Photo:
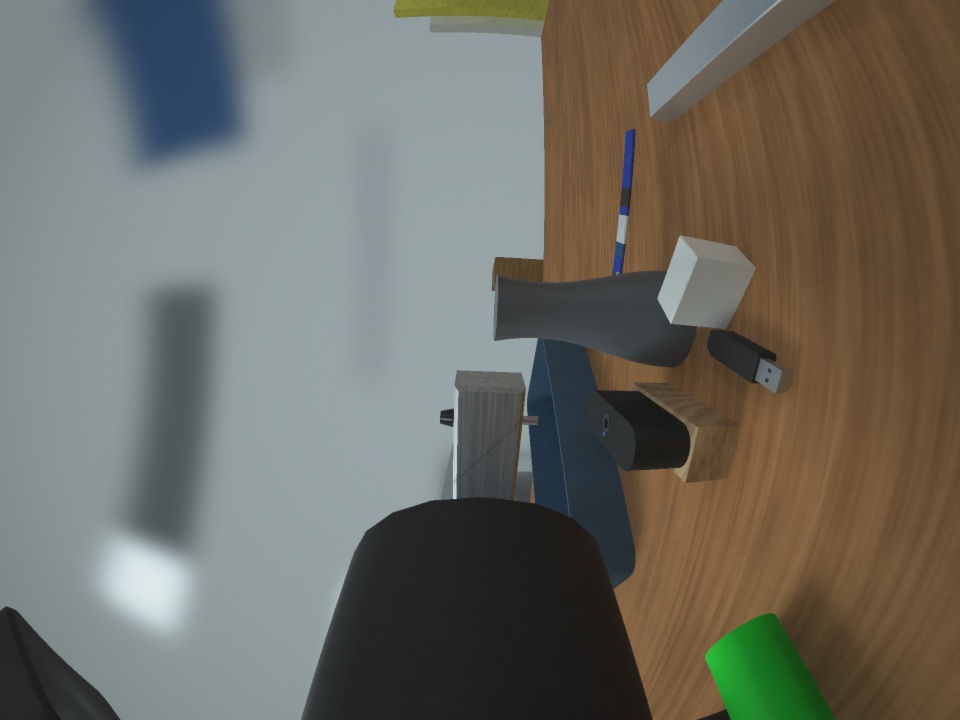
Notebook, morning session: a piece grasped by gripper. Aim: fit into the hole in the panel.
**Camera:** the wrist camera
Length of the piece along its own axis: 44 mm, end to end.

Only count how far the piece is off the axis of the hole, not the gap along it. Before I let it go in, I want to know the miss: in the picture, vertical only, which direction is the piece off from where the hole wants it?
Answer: Up
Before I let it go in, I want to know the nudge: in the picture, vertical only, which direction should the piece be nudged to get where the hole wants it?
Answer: Down
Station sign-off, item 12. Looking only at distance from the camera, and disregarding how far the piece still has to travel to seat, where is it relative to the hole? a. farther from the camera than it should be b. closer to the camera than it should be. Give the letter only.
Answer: a
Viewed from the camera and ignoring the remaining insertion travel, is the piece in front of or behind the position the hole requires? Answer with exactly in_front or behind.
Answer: behind
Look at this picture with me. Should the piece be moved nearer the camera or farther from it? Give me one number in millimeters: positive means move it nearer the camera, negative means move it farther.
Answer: +7.9 mm
